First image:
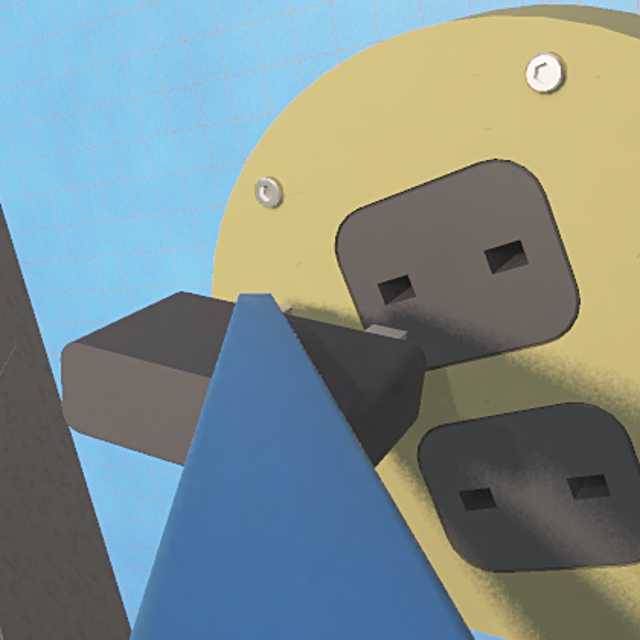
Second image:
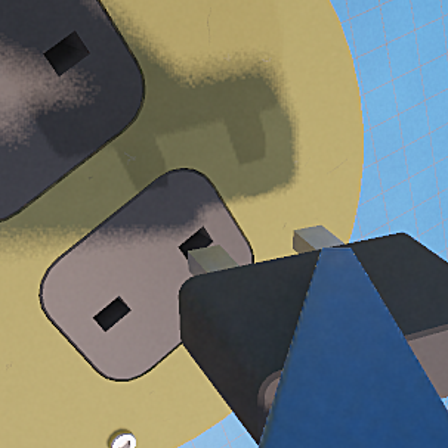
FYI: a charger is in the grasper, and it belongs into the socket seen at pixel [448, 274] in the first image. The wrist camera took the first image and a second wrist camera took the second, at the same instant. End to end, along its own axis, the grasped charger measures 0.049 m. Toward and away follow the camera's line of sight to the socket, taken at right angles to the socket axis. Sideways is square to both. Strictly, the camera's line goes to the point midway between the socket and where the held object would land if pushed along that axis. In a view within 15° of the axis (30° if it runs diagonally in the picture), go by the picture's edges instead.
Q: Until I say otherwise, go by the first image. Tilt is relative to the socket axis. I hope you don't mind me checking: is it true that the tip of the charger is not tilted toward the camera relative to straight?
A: Yes

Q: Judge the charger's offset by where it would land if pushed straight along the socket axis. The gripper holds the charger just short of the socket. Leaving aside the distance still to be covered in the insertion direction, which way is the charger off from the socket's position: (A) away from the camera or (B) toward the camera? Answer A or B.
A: A

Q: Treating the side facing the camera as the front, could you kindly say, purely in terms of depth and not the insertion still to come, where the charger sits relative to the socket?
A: Behind it

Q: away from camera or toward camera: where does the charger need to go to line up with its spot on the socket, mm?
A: toward camera, 16.8 mm

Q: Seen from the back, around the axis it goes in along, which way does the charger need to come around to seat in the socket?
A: Counterclockwise
